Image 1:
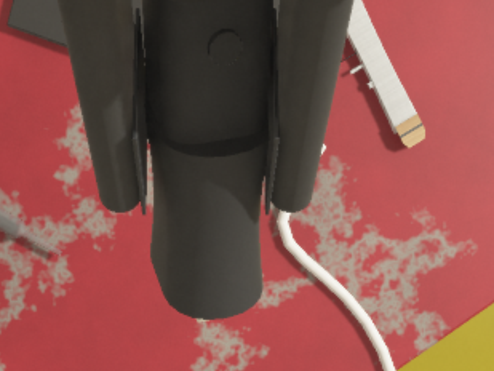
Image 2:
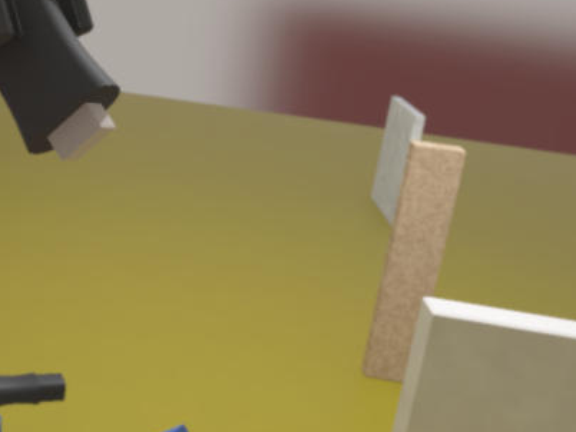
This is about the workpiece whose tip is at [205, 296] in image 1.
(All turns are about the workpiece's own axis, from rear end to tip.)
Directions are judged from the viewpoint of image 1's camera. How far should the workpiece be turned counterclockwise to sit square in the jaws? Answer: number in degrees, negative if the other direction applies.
-15
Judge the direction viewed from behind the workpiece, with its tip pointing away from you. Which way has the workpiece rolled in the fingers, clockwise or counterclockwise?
Counterclockwise
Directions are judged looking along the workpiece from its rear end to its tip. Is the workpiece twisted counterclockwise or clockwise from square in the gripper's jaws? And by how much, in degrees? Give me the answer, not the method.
Counterclockwise, 15°
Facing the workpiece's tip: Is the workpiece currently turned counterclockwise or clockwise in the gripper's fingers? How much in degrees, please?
Clockwise, 15°
